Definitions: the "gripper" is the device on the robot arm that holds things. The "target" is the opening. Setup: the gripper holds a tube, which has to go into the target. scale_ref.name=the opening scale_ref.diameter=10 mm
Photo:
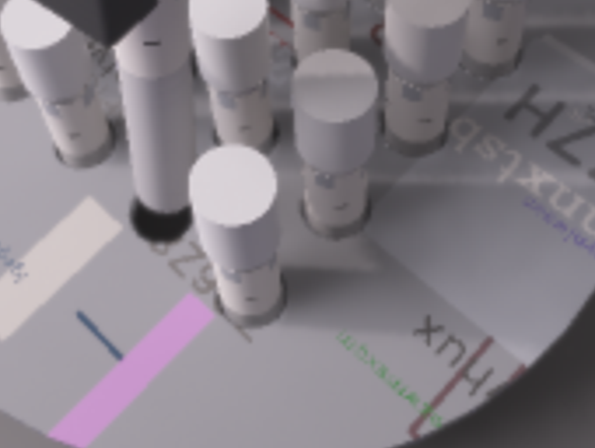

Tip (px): [167, 187]
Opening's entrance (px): [162, 212]
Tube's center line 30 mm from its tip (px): [153, 57]
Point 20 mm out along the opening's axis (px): [145, 152]
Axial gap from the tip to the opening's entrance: 1.7 cm
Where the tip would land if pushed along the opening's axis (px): [181, 237]
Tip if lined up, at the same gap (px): [147, 161]

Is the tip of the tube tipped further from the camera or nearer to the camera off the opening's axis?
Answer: Nearer

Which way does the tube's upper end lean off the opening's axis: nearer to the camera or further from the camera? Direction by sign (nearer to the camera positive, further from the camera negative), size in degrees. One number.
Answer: -4.0

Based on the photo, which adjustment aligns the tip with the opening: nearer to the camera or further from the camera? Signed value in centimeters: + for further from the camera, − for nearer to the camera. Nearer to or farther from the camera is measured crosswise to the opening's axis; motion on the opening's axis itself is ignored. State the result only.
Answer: +0.5

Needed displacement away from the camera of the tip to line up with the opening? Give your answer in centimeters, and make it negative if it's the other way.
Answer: +0.5

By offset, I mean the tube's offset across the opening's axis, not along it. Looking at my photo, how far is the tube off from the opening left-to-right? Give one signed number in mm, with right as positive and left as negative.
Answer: +2 mm

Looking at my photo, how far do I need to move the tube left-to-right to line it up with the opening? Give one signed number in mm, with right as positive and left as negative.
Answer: -2 mm
